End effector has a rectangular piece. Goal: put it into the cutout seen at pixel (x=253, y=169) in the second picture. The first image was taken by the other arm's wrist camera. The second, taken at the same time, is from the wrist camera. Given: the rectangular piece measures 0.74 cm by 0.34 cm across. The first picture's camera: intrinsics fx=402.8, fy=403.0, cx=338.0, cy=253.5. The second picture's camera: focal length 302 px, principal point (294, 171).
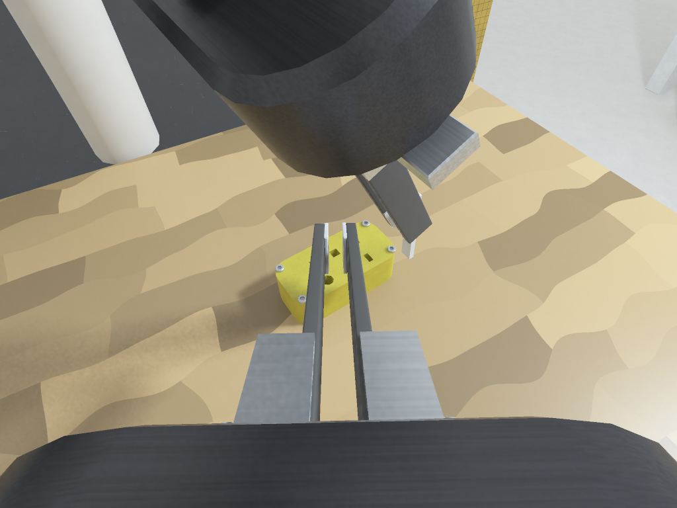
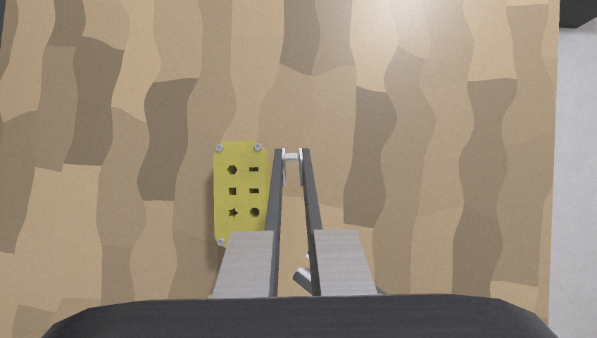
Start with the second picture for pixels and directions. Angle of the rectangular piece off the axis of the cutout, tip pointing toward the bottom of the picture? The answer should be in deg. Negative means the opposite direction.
0

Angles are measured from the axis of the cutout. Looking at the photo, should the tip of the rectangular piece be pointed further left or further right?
It should be pointed further left.

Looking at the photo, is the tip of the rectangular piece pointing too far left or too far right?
It's pointing too far right.

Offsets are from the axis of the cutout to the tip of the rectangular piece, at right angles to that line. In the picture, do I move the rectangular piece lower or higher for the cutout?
Move it lower in the picture.

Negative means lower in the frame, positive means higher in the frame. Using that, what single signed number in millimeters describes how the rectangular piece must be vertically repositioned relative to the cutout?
-2.6 mm

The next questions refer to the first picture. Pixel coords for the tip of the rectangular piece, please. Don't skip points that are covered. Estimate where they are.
(407, 254)

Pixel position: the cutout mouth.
(368, 257)

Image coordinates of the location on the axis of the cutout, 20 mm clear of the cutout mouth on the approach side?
(369, 239)

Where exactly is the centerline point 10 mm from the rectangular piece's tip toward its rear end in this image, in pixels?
(408, 244)

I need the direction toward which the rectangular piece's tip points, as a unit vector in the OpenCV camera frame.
[0.05, 0.66, 0.75]

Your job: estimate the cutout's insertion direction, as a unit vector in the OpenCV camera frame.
[0.02, 0.64, 0.77]

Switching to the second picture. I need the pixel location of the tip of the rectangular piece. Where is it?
(295, 162)

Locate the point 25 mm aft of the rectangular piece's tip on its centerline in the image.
(293, 160)

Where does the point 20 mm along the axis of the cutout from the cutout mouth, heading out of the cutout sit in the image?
(249, 167)

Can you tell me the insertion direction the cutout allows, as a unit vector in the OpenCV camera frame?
[0.02, 0.04, 1.00]

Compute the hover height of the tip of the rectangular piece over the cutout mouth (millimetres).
37.7

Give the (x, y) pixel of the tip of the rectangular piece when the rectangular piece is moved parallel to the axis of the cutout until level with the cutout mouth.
(296, 166)

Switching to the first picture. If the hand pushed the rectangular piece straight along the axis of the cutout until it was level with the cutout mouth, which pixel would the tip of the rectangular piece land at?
(401, 289)

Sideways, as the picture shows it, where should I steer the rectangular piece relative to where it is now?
Further left

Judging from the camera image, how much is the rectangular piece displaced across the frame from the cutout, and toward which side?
26.0 mm toward the right
